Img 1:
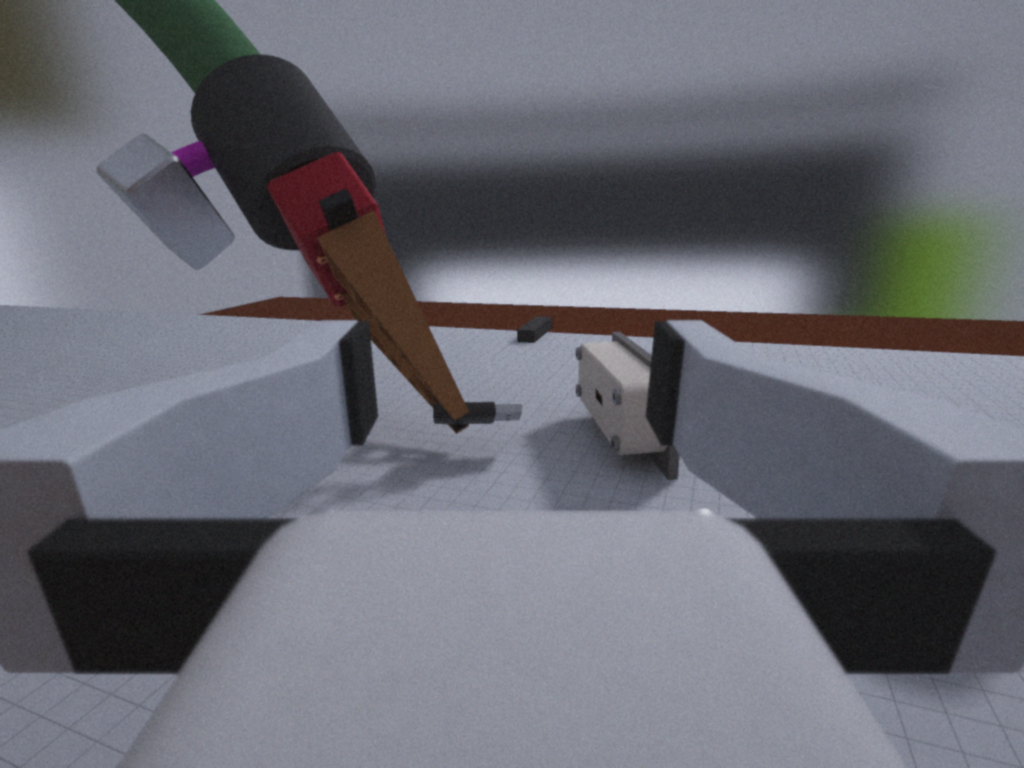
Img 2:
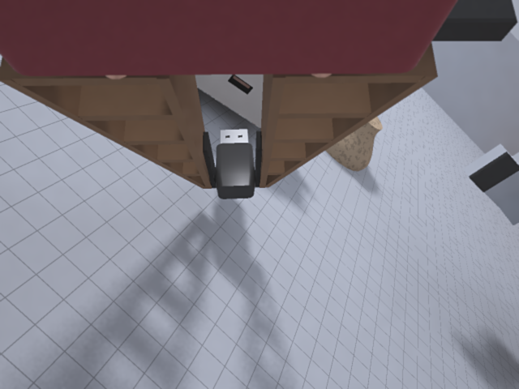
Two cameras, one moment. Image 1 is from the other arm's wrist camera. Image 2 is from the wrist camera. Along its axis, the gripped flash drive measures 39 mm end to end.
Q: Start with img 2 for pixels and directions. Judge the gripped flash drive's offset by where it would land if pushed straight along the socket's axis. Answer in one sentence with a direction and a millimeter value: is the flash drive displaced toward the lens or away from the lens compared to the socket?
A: It is displaced 3.9 mm away from the lens.
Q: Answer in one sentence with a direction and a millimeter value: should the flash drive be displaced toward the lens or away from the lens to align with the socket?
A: It should be displaced 3.9 mm toward the lens.
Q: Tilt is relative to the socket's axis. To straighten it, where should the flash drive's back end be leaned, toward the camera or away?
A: It should be leaned away from the camera.
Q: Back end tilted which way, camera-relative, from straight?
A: Toward the camera.
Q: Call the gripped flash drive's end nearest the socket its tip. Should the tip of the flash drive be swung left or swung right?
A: It should be swung right.
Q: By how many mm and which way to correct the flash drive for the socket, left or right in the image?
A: 2.9 mm right
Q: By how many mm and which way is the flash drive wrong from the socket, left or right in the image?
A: 2.9 mm left
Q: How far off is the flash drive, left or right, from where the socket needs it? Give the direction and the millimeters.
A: 2.9 mm left
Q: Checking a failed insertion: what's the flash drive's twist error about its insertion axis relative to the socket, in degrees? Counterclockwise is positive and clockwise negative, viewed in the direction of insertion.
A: 38°
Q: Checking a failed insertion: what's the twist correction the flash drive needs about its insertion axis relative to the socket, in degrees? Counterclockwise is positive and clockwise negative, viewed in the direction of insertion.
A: -38°
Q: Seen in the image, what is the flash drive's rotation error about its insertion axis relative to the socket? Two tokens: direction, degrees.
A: anticlockwise 38
